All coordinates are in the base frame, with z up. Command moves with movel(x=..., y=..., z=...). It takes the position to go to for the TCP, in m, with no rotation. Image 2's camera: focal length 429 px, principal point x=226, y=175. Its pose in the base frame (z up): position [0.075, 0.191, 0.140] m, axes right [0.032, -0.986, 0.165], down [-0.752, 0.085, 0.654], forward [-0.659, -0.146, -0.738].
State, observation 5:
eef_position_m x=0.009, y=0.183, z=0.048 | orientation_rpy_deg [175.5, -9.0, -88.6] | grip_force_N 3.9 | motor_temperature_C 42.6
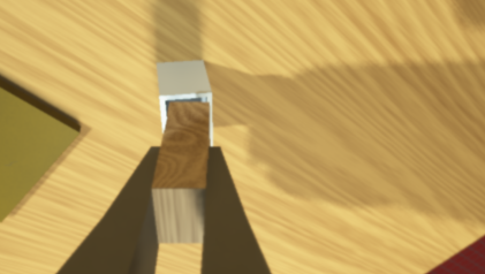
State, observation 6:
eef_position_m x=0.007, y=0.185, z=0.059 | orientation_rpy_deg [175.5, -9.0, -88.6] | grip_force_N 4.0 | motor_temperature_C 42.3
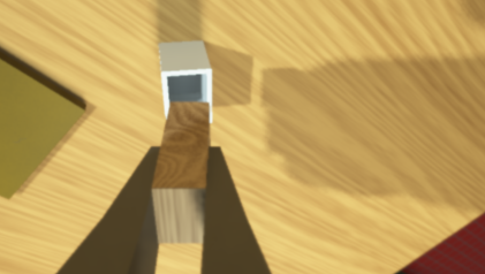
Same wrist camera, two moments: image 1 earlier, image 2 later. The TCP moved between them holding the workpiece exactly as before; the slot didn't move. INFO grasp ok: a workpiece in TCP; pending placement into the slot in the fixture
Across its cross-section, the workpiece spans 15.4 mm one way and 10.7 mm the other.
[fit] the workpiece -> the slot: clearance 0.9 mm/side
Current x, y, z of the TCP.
x=0.007, y=0.185, z=0.059
